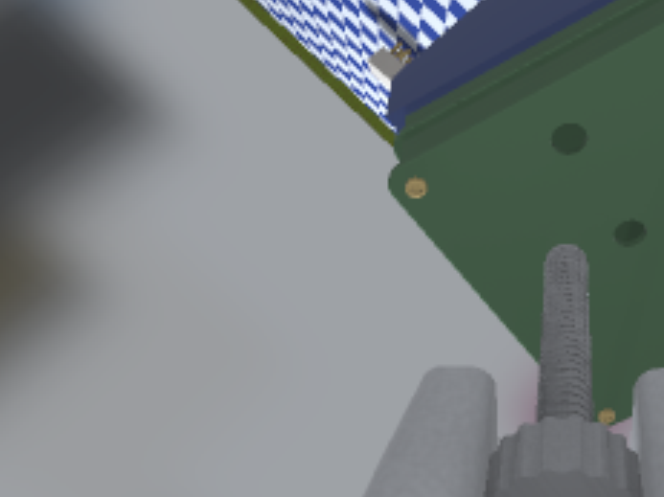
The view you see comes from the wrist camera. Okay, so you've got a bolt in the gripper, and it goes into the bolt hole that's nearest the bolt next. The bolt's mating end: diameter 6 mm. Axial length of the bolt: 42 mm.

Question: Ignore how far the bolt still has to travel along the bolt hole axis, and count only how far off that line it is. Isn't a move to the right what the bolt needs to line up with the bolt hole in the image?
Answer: Yes

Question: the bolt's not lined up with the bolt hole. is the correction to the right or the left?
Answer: to the right

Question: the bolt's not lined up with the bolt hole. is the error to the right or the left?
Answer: to the left

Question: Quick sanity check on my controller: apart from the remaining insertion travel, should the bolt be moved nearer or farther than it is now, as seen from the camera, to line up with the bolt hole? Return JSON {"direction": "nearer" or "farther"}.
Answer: {"direction": "farther"}

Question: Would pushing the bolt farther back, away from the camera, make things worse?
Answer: No

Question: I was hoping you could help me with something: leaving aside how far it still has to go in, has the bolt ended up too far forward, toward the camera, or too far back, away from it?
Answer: forward

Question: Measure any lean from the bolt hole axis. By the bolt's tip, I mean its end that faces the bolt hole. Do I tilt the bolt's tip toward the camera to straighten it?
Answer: Yes.

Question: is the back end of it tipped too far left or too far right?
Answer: left

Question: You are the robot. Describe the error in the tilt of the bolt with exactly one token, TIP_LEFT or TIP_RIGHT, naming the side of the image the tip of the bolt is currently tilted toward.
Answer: TIP_RIGHT

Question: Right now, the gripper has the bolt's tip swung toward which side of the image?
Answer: Right
